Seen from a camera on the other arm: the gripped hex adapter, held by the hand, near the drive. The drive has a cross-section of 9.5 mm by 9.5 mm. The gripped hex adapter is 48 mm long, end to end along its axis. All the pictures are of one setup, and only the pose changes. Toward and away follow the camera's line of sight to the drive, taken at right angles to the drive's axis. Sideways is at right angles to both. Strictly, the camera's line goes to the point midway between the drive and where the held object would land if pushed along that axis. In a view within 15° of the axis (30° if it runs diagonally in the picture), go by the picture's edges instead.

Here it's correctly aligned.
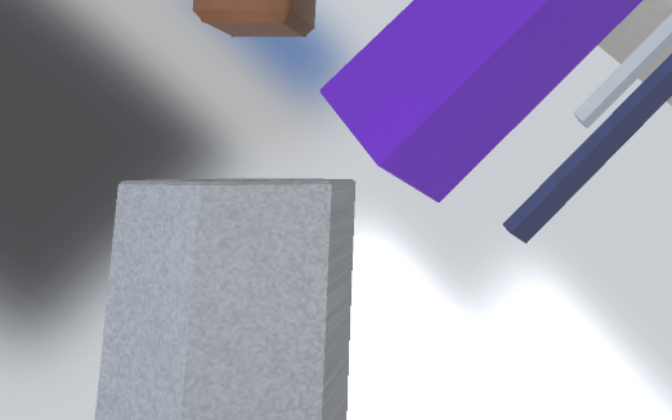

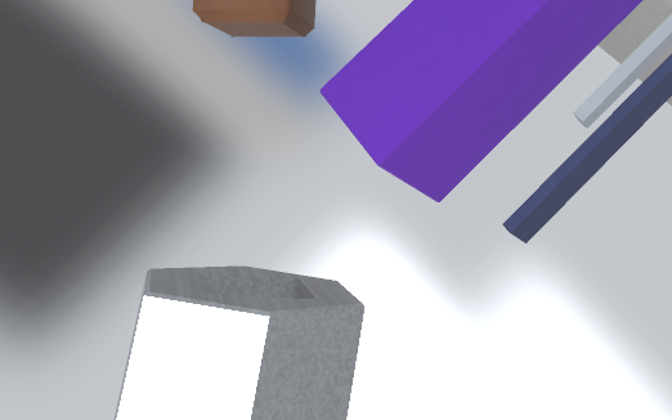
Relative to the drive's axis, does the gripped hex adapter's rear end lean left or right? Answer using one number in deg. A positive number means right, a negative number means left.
-7

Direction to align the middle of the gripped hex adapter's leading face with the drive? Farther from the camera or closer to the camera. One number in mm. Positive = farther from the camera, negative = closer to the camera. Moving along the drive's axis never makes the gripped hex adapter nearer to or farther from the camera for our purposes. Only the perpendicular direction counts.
-0.8

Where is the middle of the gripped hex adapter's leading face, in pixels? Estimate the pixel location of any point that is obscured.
(254, 285)

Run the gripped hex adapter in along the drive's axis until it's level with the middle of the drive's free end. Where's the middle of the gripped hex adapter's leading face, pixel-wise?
(270, 32)

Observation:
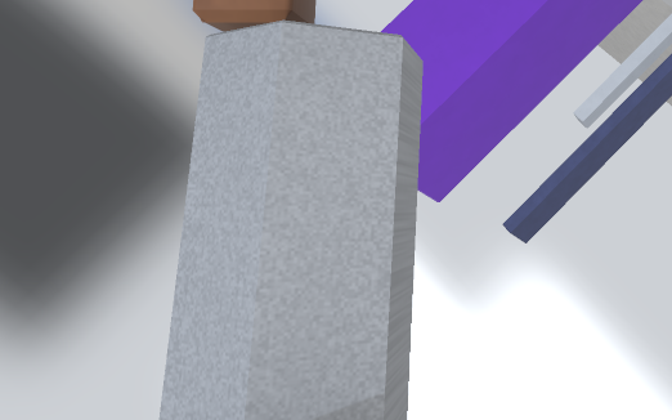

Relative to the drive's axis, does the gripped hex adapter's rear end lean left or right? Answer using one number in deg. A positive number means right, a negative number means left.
-2

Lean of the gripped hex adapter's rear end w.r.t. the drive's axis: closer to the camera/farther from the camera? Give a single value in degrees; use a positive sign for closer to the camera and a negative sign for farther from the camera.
3

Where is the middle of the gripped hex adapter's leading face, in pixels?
(321, 47)

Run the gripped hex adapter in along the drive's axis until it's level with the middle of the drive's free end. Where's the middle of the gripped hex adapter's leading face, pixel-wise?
(322, 31)

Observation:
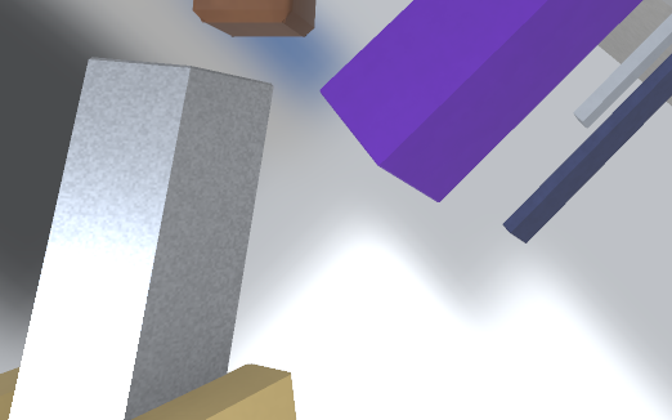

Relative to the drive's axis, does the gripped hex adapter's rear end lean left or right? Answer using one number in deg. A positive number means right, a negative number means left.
-6

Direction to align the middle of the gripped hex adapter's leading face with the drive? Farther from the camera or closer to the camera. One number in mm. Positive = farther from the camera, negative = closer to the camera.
-16.1

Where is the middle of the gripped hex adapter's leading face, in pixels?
(182, 75)

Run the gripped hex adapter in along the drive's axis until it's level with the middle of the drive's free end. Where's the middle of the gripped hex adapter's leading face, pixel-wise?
(185, 50)
